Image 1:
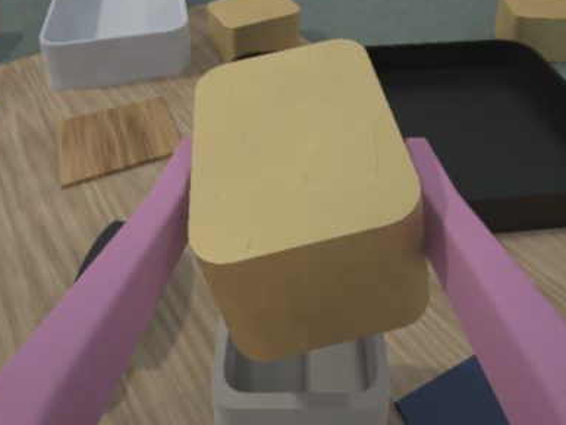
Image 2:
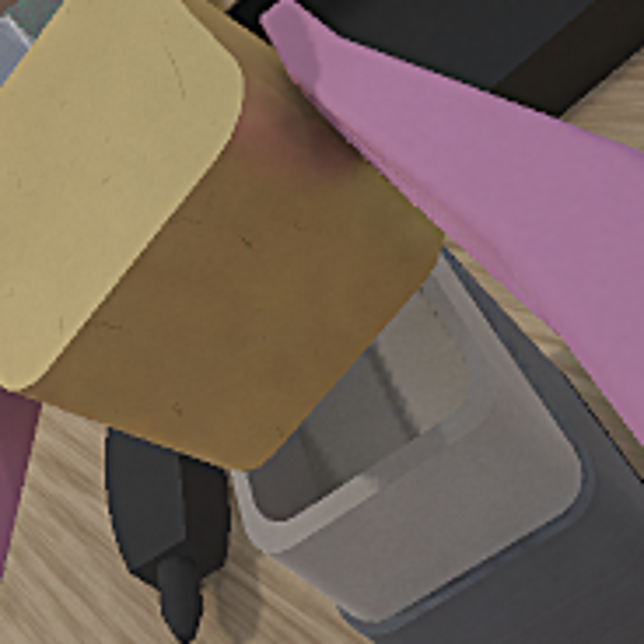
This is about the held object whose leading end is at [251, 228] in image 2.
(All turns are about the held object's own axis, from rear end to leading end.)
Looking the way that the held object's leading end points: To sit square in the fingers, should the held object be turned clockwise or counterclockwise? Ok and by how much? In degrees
Clockwise, 8 degrees
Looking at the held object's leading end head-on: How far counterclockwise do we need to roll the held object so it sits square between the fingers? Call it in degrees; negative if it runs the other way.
8
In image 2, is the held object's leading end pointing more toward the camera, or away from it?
Away
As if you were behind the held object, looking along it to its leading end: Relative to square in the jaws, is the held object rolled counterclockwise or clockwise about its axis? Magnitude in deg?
Counterclockwise, 8 degrees
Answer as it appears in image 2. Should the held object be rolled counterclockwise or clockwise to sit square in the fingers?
Clockwise
